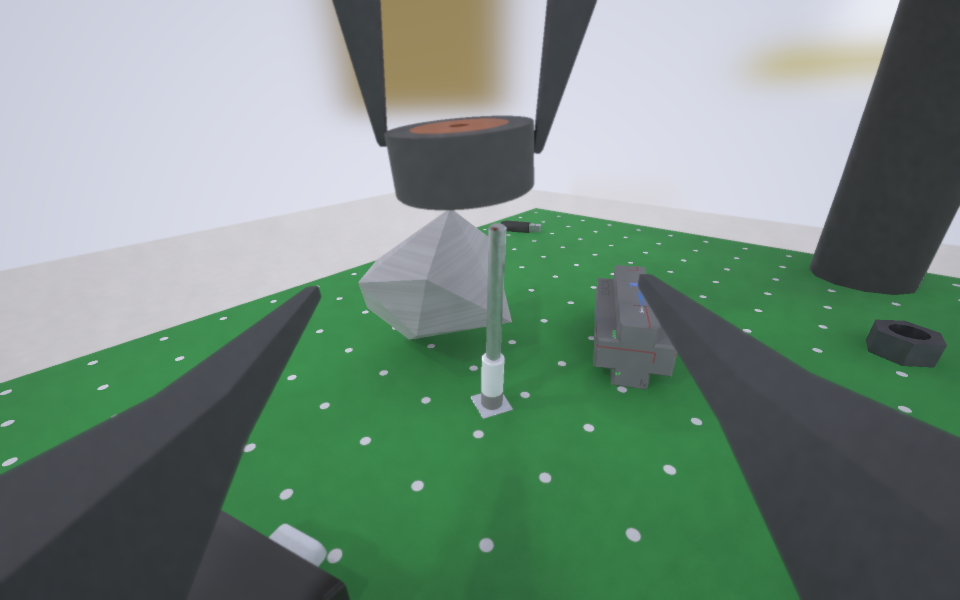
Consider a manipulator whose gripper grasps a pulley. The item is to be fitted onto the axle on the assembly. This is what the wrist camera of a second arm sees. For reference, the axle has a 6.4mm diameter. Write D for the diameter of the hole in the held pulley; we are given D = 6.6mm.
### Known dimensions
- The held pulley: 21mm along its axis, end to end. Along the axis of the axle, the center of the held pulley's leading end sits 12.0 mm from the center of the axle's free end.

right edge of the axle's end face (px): (503, 225)
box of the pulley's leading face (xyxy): [396, 173, 533, 211]
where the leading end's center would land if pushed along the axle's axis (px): (465, 222)

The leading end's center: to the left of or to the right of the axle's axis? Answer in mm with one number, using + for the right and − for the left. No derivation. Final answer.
-11.7
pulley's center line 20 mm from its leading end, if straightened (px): (464, 127)
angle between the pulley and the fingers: 7°
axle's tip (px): (497, 225)
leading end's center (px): (465, 189)
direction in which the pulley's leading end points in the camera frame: [0.08, 0.86, 0.50]

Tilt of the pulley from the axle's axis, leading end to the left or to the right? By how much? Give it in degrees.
right, 5°

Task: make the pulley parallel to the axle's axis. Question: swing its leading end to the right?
no
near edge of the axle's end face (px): (497, 227)
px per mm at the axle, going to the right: 2.8
